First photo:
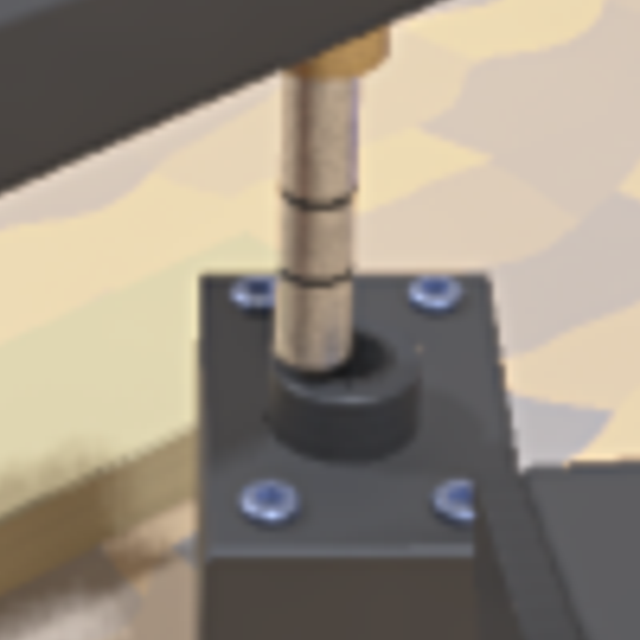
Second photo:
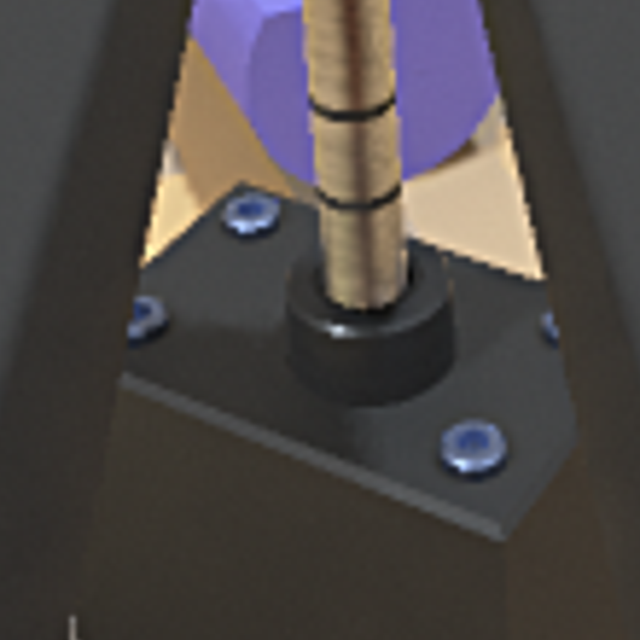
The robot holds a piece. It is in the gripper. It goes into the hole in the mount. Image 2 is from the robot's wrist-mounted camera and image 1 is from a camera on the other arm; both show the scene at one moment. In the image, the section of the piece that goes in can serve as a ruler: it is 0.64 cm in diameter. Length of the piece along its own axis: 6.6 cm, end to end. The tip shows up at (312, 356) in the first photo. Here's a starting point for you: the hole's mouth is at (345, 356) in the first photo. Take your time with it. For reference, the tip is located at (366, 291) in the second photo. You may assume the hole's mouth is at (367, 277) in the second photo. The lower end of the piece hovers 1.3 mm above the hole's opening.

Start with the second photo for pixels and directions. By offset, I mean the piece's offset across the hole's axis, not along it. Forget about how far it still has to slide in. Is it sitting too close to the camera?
Yes

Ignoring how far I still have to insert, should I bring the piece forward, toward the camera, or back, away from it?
I should bring it back.
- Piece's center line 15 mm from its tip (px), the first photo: (317, 206)
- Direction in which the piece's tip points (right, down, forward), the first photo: [0.00, 0.82, 0.57]
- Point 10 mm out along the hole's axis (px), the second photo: (359, 165)
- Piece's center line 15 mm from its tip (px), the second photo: (354, 117)
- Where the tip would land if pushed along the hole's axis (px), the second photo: (367, 306)
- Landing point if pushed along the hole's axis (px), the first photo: (312, 369)
